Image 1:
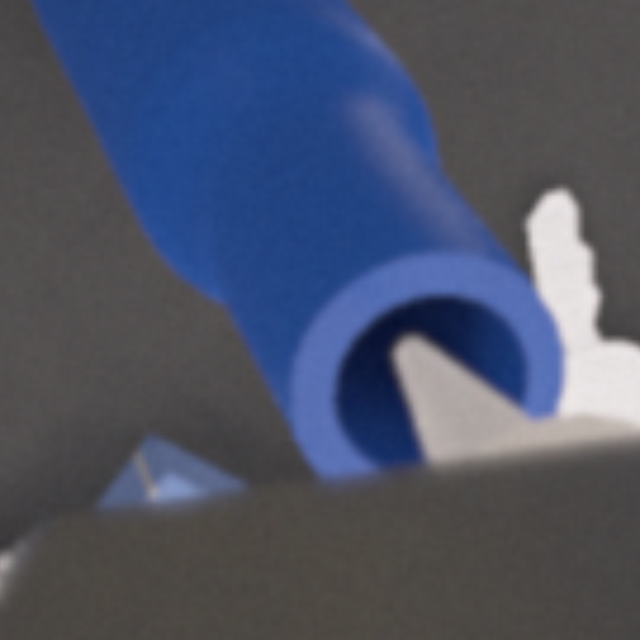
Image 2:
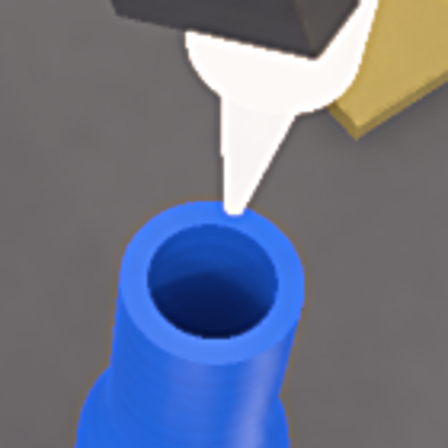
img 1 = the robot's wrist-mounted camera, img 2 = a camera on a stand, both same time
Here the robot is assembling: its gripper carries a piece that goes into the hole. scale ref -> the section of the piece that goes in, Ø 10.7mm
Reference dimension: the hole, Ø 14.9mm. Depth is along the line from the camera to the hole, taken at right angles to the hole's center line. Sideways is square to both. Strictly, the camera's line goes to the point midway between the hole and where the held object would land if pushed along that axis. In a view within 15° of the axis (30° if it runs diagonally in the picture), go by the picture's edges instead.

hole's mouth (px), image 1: (433, 388)
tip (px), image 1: (411, 353)
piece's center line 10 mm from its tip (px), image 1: (455, 413)
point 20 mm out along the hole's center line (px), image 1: (526, 528)
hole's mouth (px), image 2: (212, 281)
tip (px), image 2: (234, 206)
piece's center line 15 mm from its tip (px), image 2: (252, 129)
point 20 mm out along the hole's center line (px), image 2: (229, 191)
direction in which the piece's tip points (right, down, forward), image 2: [-0.12, 0.53, 0.84]
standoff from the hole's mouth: 5.7 mm
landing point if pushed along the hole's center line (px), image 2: (229, 231)
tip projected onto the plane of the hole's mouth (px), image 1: (387, 317)

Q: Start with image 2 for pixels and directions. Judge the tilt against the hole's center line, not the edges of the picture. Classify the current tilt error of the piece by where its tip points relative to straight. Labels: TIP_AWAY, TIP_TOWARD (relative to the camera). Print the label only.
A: TIP_TOWARD

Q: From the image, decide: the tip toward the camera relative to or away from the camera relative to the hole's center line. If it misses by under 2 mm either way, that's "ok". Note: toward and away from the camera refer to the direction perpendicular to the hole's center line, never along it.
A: away

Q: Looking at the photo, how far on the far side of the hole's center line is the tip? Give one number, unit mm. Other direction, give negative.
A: 6.8

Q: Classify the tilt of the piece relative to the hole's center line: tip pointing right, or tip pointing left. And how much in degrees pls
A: 2° left

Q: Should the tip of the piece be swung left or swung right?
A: It should be swung right.

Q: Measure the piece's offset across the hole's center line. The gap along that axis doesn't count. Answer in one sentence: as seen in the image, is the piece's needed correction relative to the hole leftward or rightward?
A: Its needed correction is leftward.

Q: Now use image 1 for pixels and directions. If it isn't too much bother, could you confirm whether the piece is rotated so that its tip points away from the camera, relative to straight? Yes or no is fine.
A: Yes

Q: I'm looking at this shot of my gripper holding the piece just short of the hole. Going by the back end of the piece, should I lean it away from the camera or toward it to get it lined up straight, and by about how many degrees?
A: Away from the camera, 4°

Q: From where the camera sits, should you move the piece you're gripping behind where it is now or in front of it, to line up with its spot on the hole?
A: Behind

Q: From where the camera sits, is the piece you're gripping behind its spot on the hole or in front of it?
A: In front
